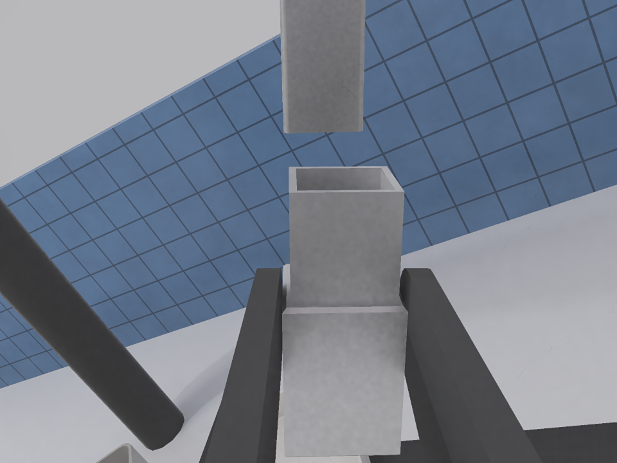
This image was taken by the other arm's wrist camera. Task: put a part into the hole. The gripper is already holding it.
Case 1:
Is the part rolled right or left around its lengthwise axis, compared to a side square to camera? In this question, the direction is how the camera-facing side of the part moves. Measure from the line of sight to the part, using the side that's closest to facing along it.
Right
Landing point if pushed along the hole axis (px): [320, 164]
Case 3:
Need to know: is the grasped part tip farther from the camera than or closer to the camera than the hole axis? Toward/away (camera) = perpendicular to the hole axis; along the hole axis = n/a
Farther
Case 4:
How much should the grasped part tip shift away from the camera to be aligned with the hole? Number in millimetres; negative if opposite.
-11.9
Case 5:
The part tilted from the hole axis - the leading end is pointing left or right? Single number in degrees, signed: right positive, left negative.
1
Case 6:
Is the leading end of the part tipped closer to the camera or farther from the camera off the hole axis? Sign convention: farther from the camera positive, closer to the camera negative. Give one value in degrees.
3
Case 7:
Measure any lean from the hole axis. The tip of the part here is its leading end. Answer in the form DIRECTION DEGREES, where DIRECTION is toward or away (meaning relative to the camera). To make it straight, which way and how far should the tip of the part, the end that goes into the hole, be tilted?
toward 3
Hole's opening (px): [342, 178]
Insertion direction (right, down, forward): [0.00, 0.95, 0.32]
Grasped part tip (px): [321, 123]
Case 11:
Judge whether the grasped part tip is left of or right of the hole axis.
Left
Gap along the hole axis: 8.1 mm
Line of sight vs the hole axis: 76°
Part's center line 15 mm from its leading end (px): [320, 45]
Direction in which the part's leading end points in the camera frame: [0.01, 0.93, 0.38]
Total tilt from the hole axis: 4°
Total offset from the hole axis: 12.6 mm
